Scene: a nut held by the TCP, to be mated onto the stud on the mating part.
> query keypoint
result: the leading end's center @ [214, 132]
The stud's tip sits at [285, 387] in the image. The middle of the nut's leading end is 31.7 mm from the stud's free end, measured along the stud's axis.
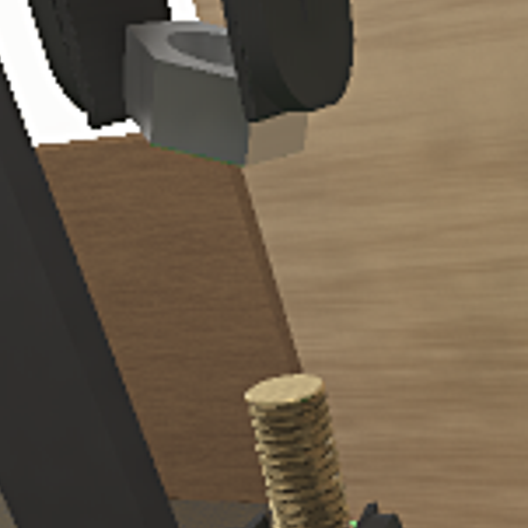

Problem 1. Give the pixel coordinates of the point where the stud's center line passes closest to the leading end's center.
[228, 119]
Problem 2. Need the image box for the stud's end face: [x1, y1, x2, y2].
[246, 374, 324, 402]
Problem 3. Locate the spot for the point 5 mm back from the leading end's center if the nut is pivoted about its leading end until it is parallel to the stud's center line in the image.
[203, 81]
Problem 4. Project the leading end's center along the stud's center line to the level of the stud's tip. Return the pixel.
[275, 415]
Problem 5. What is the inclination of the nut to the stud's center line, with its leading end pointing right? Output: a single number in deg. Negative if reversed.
-17
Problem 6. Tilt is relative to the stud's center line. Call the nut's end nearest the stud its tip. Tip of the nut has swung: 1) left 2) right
1
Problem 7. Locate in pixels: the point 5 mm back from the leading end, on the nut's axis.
[218, 84]
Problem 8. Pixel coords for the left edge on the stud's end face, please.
[246, 394]
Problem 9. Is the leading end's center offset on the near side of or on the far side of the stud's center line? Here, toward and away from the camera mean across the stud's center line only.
Near side
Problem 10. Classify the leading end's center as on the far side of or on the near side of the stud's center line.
Near side
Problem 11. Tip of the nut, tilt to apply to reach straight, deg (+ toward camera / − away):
13°
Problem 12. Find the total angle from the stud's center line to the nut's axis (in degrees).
21 deg
